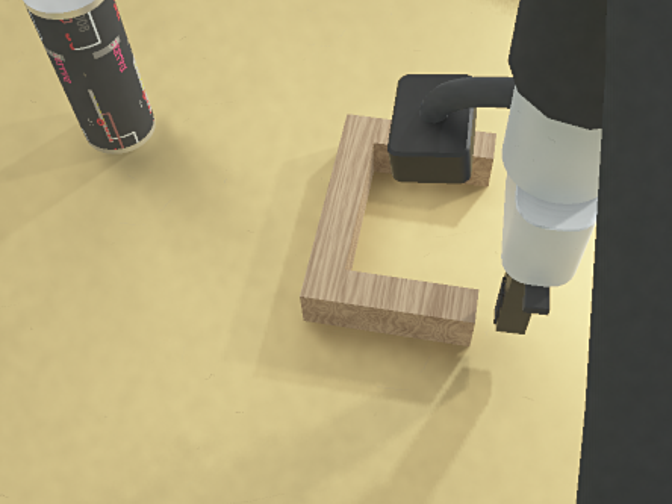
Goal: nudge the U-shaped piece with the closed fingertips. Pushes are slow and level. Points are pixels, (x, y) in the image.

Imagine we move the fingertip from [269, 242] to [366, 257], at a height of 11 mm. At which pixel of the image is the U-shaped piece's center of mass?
[384, 219]

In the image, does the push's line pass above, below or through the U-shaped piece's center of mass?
Below it

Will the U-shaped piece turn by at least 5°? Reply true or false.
true
